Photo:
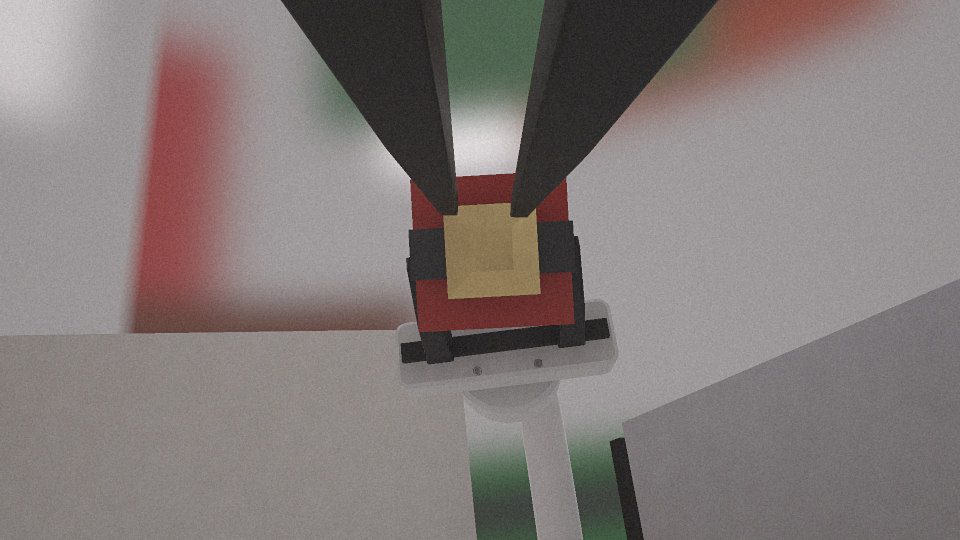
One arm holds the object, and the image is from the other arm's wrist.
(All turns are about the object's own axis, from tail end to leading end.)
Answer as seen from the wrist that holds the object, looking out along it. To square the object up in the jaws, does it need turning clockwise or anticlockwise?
clockwise
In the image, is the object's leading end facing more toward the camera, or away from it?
toward
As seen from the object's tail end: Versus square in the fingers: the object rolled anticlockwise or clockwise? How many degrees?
anticlockwise, 4°
